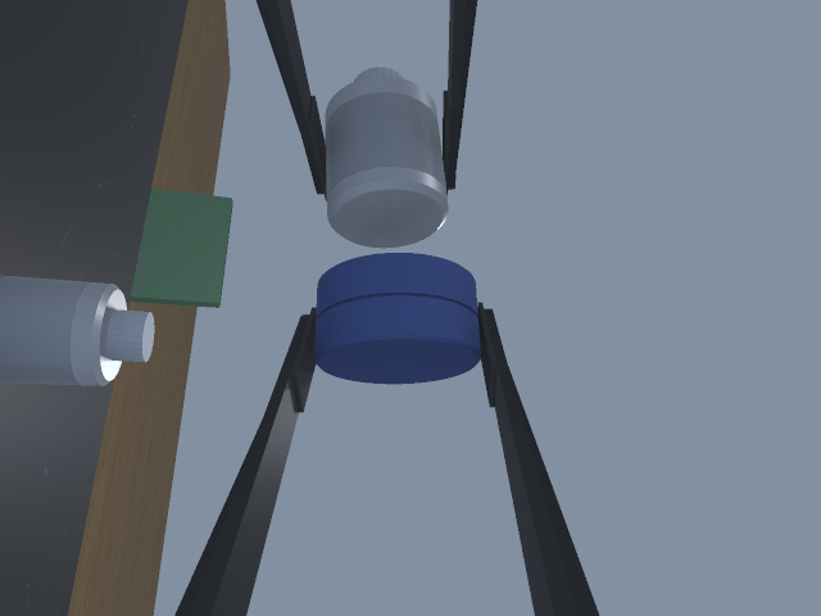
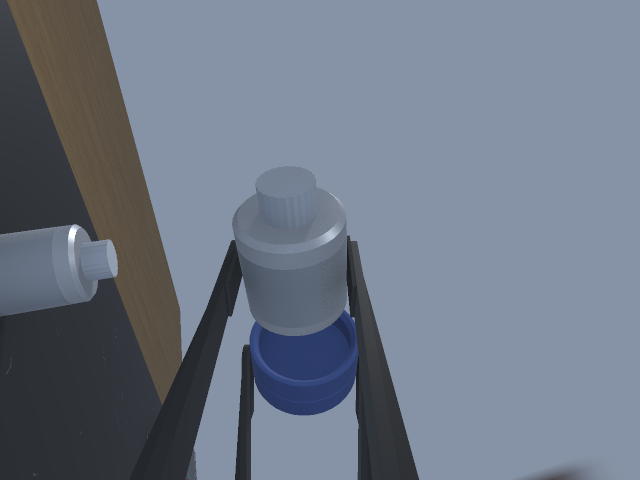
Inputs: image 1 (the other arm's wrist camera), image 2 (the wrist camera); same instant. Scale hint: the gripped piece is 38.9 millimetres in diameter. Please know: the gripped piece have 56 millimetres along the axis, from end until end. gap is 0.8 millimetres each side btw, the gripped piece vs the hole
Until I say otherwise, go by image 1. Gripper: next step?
Swing the gripped piece's rear end 3° right, pivoting on its leading end. Move the gripped piece 2.3 mm right. Then guide it straight in.
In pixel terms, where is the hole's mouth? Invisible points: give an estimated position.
[396, 288]
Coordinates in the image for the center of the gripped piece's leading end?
[388, 221]
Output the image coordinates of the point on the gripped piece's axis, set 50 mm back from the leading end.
[380, 100]
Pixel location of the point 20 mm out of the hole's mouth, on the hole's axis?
[396, 230]
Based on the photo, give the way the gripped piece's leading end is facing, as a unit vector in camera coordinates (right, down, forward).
[0.08, 0.92, -0.39]
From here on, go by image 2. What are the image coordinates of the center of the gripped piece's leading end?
[298, 300]
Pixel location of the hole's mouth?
[304, 336]
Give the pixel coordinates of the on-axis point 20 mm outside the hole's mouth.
[304, 305]
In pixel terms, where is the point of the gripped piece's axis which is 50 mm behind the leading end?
[287, 195]
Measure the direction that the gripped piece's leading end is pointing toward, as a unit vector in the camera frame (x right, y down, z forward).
[0.04, 0.77, 0.63]
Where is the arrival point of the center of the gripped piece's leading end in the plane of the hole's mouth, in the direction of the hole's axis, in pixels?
[299, 336]
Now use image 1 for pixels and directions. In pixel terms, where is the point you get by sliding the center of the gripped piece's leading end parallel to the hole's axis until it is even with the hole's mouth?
[389, 288]
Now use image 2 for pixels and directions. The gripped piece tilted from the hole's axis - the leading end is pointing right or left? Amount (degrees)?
right, 3°
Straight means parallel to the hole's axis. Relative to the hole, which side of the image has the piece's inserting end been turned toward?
Right
